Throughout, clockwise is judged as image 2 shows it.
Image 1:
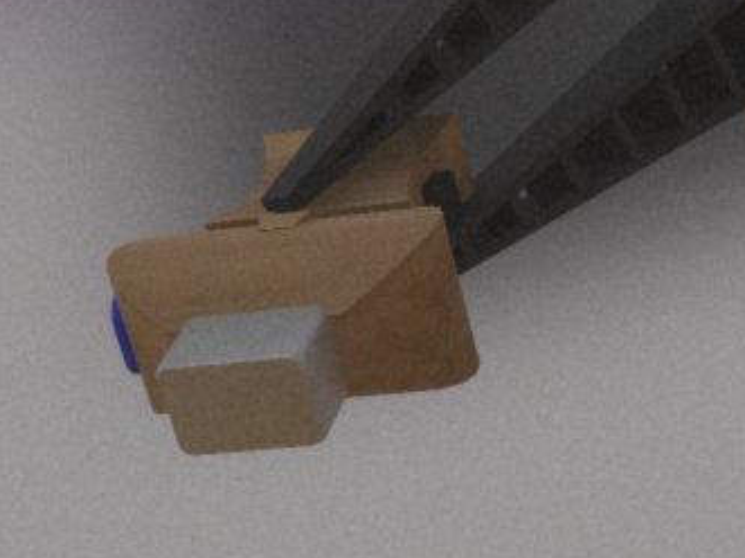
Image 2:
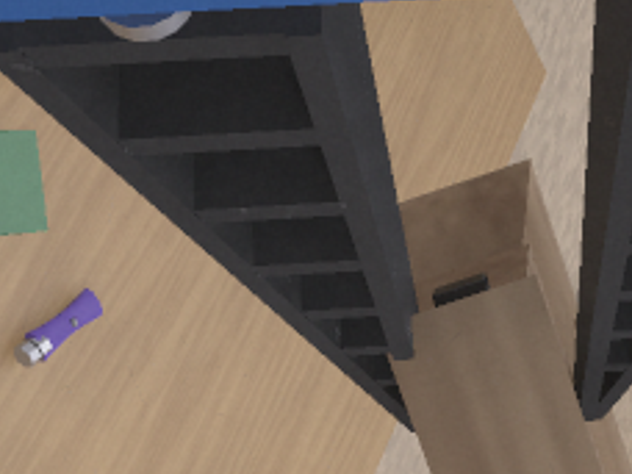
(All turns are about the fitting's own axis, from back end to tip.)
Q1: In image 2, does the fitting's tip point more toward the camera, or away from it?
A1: Away
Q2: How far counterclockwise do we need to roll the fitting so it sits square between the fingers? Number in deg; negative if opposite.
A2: -15
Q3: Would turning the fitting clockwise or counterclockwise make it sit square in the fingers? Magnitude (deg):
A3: Clockwise, 15°
